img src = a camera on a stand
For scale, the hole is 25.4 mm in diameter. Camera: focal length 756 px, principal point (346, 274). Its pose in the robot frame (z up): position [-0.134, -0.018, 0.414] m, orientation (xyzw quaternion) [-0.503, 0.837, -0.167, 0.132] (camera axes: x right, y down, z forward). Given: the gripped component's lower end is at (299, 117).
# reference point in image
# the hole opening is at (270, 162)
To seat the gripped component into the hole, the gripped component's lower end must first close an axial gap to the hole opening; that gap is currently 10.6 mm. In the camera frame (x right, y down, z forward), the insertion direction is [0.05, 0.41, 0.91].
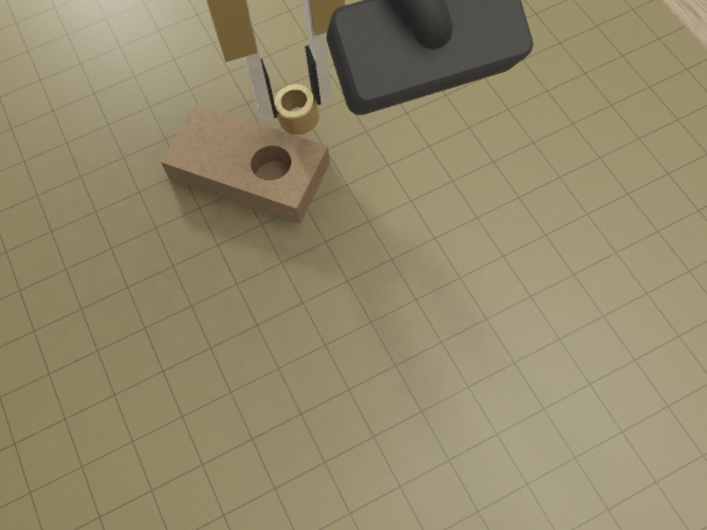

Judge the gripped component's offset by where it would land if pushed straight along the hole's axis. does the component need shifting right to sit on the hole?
no
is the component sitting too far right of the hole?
yes
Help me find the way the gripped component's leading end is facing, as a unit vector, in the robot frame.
[-0.02, -0.07, -1.00]
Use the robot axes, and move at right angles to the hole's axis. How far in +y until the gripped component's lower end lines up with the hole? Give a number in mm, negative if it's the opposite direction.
28
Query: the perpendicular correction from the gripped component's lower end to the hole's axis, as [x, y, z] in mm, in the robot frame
[-14.4, 27.8, 0.0]
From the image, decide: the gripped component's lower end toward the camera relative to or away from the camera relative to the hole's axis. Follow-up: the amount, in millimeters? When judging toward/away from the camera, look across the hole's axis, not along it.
away, 21 mm
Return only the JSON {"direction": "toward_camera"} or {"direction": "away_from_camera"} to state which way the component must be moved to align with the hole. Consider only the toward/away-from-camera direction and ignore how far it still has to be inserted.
{"direction": "toward_camera"}
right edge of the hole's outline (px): (290, 158)
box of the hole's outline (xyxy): [250, 145, 291, 180]
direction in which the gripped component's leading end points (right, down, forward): [0.12, 0.39, 0.91]
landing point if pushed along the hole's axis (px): (301, 127)
